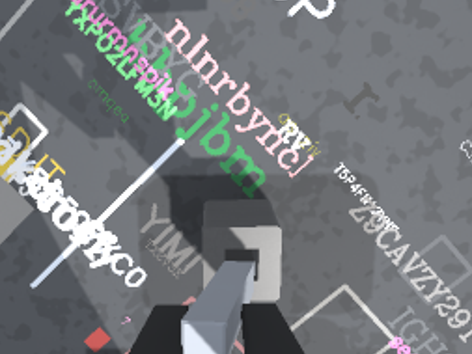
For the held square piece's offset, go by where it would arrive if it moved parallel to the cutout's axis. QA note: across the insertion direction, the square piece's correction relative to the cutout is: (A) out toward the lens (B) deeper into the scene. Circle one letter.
A
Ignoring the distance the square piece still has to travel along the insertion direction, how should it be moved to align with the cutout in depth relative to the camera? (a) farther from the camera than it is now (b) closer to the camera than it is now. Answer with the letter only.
b
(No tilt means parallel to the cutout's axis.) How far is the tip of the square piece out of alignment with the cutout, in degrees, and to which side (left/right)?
6 degrees, right
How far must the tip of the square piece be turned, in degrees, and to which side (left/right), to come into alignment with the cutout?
6 degrees, left
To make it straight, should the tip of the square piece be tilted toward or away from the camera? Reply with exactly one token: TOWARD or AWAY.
TOWARD
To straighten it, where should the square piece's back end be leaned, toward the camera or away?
It should be leaned away from the camera.
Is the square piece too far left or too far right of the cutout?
left
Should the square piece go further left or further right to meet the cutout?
right
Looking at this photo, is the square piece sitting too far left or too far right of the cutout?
It's sitting too far left.
